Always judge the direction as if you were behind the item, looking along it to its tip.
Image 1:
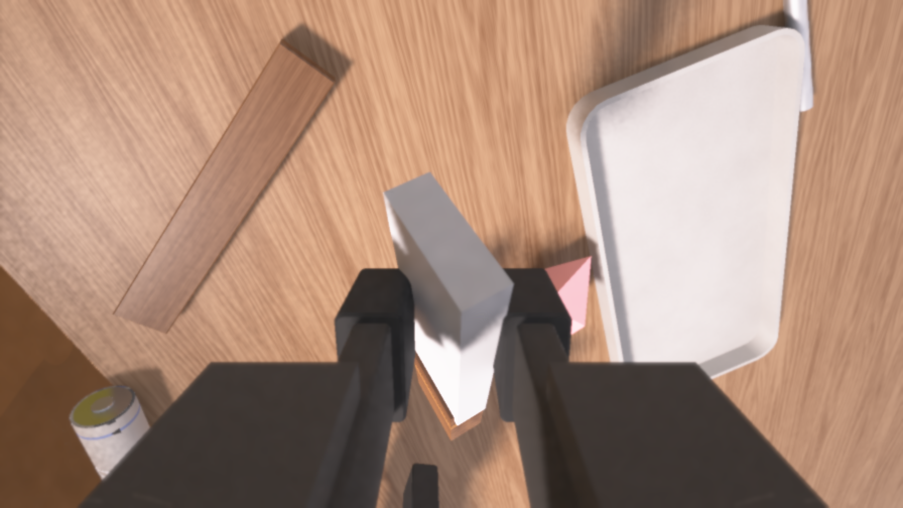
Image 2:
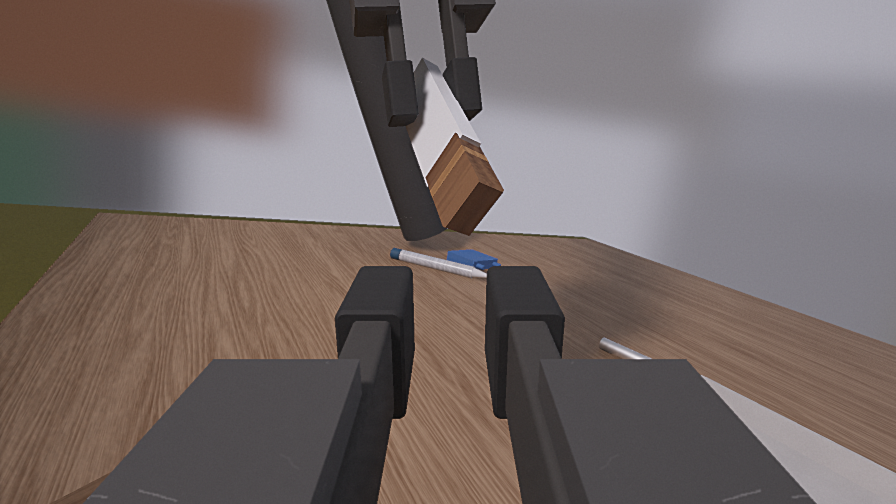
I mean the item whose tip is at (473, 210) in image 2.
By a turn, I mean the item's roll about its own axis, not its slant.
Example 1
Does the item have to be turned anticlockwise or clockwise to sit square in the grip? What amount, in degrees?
clockwise, 31°
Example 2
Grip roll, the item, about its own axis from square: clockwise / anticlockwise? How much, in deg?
anticlockwise, 31°
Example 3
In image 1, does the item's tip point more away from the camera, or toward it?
away
